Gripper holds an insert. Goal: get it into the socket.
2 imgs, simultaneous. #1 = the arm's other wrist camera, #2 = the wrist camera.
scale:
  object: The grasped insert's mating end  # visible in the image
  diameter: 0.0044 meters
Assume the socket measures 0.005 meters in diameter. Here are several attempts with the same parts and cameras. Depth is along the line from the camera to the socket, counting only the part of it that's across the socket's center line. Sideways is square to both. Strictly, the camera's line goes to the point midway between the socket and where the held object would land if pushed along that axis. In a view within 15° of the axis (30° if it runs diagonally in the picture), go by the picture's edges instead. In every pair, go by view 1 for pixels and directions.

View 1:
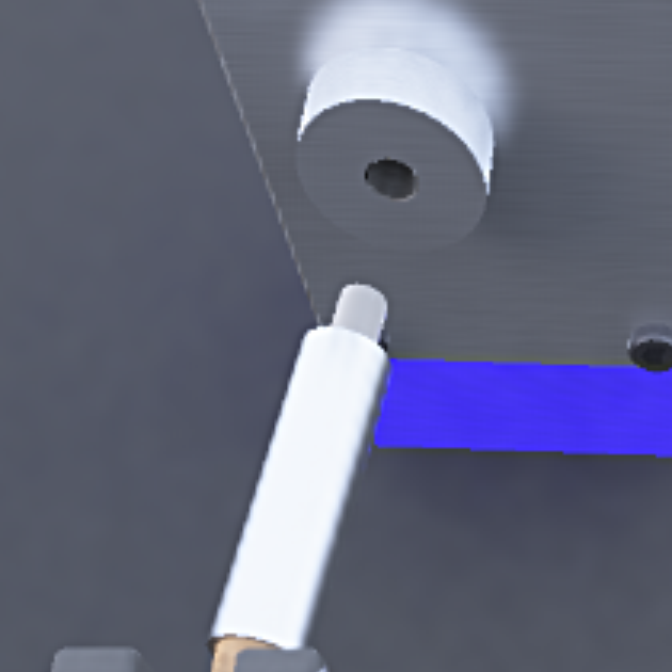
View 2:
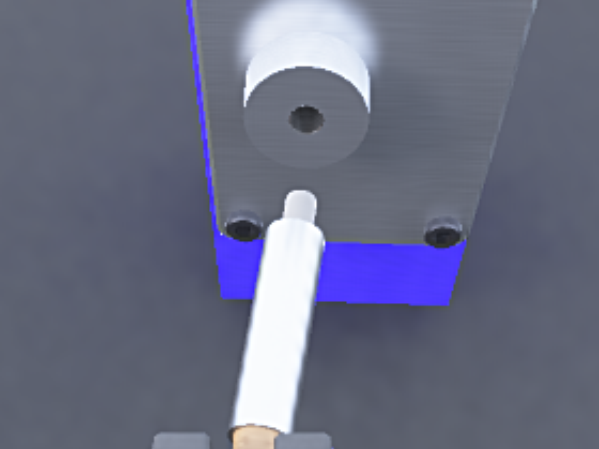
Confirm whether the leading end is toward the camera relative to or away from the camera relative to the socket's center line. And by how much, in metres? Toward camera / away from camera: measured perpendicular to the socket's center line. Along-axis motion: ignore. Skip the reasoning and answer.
Toward, 0.002 m
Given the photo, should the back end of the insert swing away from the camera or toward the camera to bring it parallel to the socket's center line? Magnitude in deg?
Toward, 2°
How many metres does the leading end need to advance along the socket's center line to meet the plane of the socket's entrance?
0.017 m

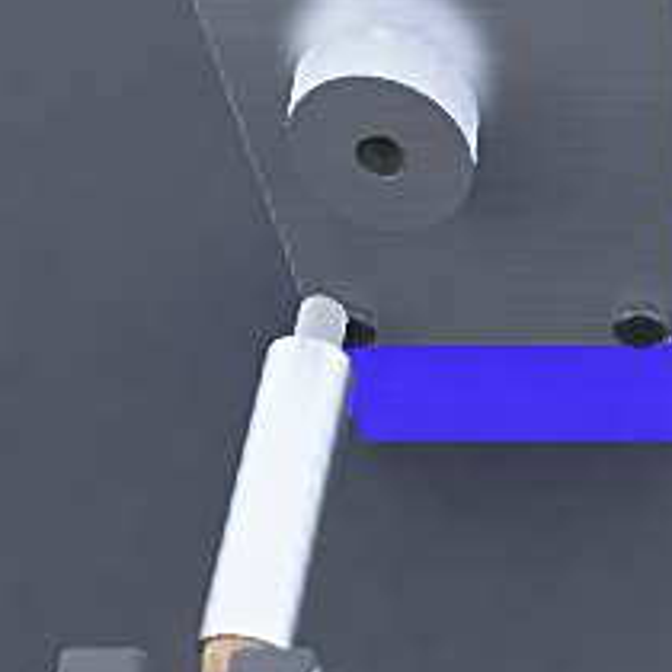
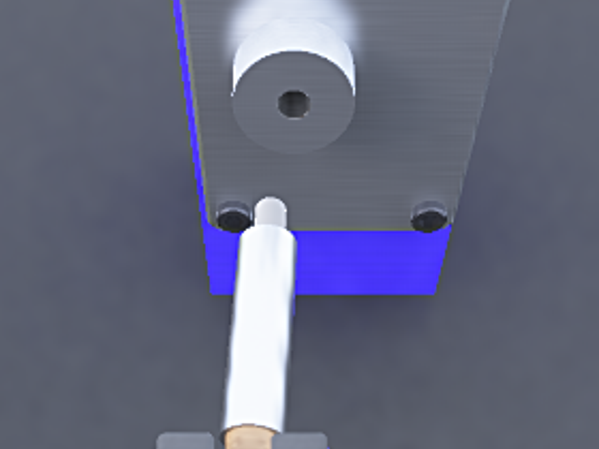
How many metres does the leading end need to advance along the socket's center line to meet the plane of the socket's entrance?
0.021 m

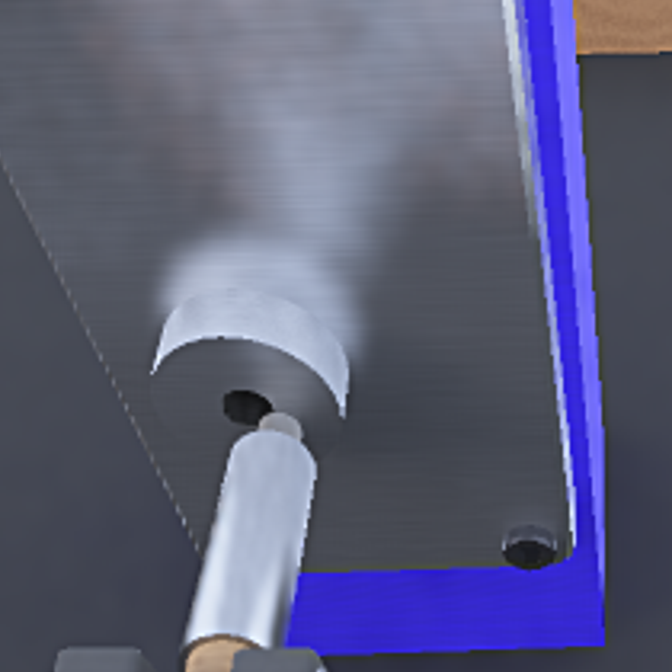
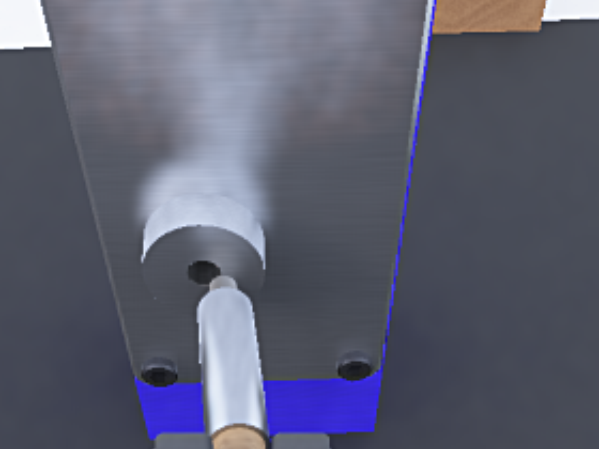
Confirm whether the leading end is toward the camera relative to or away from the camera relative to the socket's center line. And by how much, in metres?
Away, 0.001 m
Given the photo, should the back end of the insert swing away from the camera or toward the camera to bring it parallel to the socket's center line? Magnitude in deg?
Away, 14°
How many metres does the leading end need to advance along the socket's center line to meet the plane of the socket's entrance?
0.001 m

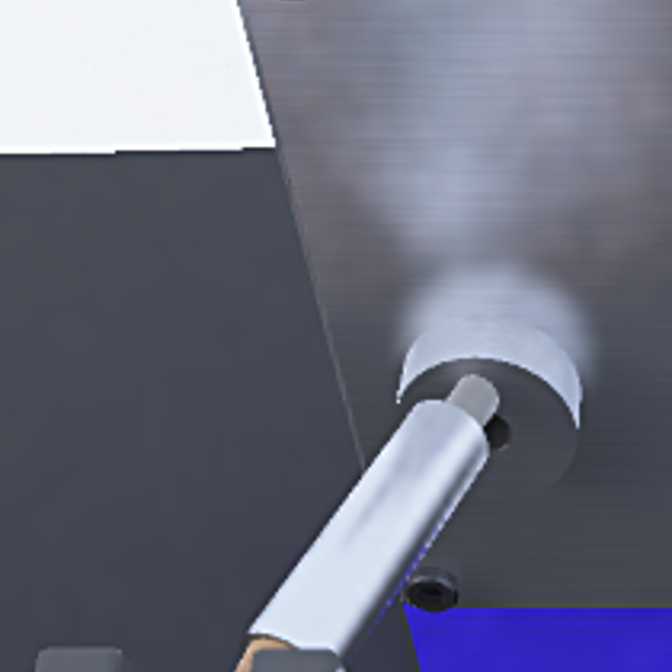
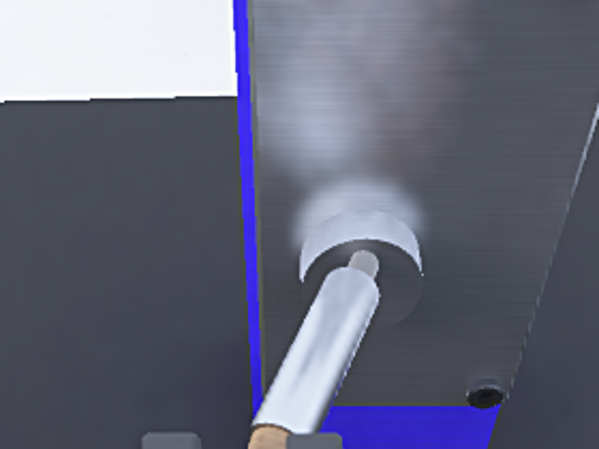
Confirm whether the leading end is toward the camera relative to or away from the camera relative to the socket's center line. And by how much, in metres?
Toward, 0.006 m
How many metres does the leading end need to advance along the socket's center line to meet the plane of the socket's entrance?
0.001 m

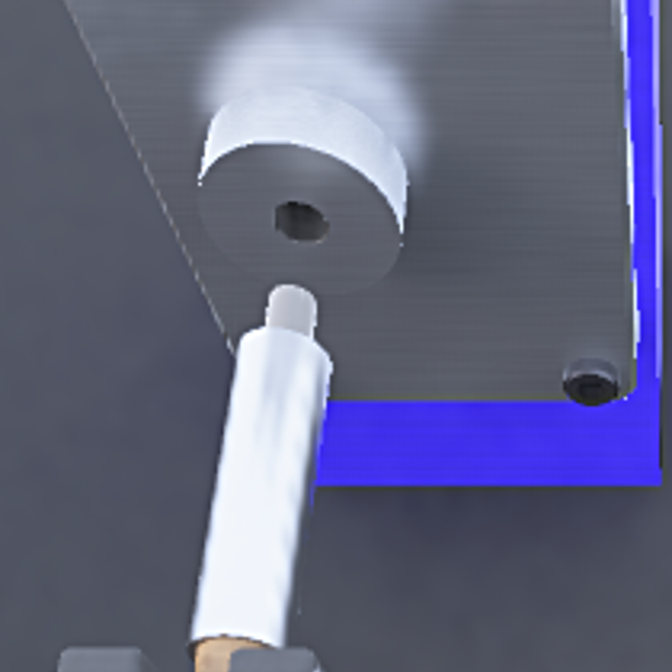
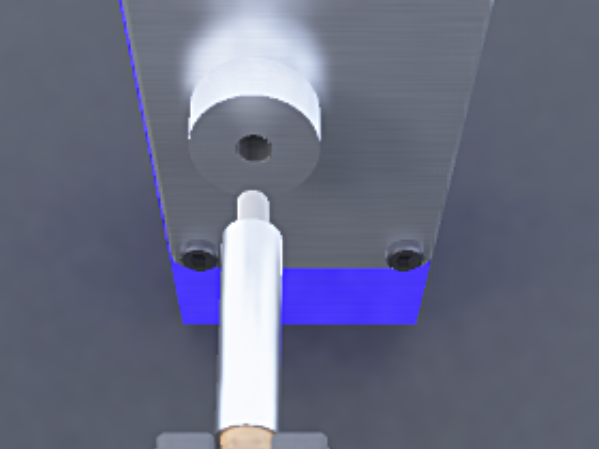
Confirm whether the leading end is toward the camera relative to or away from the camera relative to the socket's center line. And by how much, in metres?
Away, 0.001 m
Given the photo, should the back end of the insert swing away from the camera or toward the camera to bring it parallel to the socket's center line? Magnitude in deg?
0°
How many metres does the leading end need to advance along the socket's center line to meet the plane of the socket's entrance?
0.008 m
